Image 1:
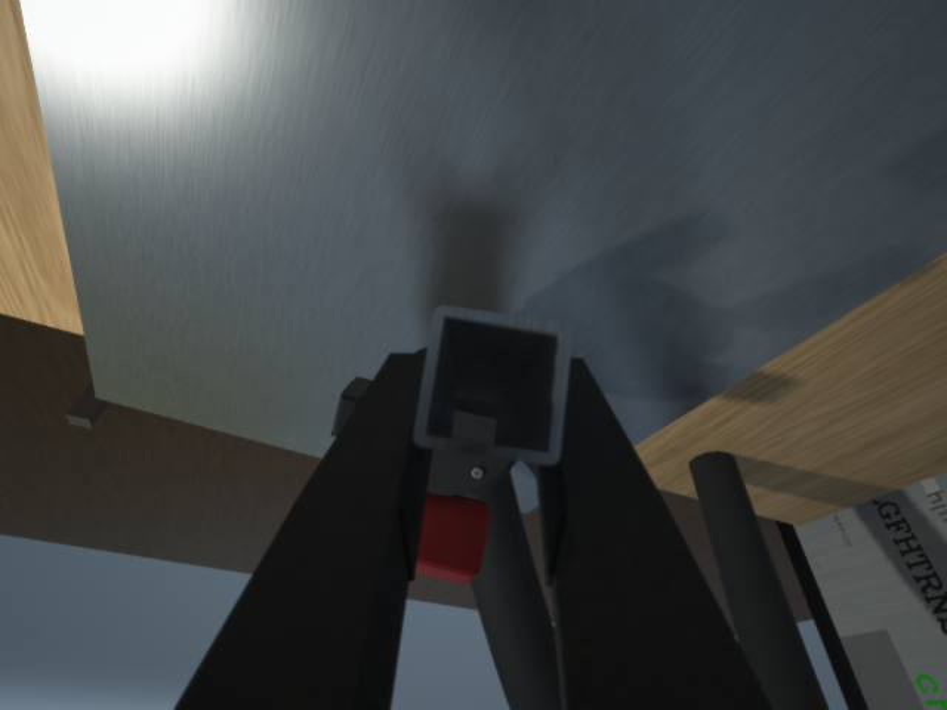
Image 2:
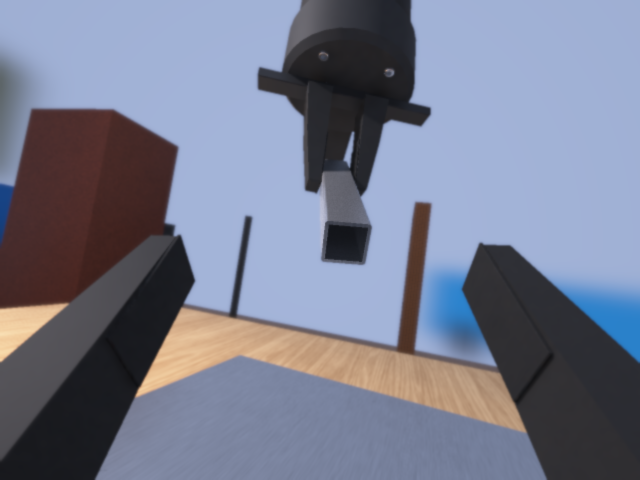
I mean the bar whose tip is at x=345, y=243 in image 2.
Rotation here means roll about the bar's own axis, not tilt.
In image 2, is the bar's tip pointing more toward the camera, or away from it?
toward
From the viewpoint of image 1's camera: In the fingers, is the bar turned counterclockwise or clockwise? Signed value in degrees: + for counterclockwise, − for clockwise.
-6
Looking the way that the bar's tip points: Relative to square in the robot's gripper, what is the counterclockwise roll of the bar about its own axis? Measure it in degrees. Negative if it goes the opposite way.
-6
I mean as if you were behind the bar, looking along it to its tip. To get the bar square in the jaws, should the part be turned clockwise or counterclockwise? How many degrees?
6 degrees counterclockwise
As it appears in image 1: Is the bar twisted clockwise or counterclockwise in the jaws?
clockwise
